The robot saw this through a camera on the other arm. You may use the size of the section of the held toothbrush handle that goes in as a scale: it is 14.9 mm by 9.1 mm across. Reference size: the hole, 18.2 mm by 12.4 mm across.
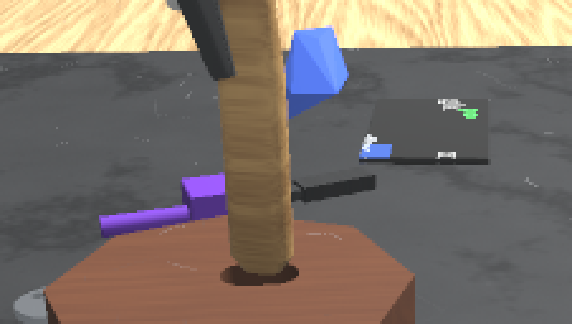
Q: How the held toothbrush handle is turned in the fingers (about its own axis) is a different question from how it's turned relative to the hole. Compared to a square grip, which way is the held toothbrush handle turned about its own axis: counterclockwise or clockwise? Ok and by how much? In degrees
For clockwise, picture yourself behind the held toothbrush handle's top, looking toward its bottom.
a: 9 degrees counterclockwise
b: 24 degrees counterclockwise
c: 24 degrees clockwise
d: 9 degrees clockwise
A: b
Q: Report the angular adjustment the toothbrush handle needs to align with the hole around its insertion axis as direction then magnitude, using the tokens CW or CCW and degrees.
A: CCW 20
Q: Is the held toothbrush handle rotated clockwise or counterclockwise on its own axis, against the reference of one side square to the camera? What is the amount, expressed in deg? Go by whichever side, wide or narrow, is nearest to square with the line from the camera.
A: Clockwise, 23 degrees
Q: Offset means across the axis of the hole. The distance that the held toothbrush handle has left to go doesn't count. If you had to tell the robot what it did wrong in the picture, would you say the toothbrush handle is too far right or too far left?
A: I'd say it's too far right.
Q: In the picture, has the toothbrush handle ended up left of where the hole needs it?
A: No
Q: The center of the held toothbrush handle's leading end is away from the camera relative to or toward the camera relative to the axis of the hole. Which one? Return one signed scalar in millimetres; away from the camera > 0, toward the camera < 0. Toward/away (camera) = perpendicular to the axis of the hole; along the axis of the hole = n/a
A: 2.2
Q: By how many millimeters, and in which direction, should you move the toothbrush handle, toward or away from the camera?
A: 2.2 mm toward the camera
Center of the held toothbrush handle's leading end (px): (262, 269)
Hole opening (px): (259, 273)
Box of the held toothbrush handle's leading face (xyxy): [244, 263, 281, 274]
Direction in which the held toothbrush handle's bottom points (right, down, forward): [0.04, 0.88, 0.47]
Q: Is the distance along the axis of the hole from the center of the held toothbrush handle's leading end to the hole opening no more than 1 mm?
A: Yes
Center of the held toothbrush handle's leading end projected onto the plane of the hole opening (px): (263, 269)
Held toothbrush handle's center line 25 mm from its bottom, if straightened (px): (256, 166)
